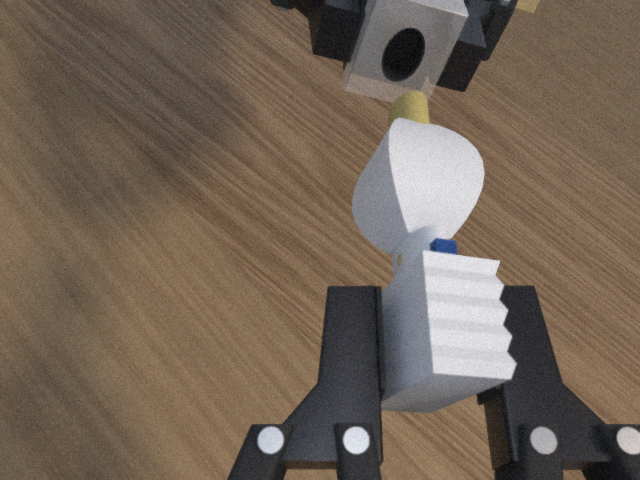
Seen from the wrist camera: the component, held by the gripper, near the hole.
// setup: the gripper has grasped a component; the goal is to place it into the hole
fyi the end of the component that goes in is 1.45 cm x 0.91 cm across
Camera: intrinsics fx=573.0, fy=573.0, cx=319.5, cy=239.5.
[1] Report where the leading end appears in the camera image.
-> (407, 108)
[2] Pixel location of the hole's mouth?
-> (403, 55)
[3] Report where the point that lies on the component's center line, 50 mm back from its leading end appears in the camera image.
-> (422, 285)
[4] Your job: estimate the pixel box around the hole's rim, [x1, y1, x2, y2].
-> [383, 29, 423, 80]
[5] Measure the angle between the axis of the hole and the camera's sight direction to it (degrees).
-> 30°
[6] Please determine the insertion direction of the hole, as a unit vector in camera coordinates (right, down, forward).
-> [0.01, -0.73, 0.69]
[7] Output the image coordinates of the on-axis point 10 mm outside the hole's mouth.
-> (406, 75)
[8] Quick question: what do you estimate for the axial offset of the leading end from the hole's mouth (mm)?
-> 15 mm
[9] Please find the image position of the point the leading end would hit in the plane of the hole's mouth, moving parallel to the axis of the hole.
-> (402, 77)
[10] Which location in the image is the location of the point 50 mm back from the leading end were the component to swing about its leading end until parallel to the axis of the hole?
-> (429, 250)
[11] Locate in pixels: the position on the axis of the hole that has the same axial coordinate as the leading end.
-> (408, 86)
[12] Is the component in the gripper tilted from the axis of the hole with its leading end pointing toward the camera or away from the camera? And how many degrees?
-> Toward, 16°
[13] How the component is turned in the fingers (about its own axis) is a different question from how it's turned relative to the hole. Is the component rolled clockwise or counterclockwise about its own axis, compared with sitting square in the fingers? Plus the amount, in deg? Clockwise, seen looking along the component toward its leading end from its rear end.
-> Clockwise, 17°
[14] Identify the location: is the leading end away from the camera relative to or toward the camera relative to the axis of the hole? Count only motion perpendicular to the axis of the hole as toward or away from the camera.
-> Away
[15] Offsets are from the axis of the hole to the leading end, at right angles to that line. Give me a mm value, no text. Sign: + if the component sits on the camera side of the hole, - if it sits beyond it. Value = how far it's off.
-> -7
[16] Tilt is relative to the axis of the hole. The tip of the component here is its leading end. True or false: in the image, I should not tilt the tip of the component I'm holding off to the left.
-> False
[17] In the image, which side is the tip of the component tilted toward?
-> Right
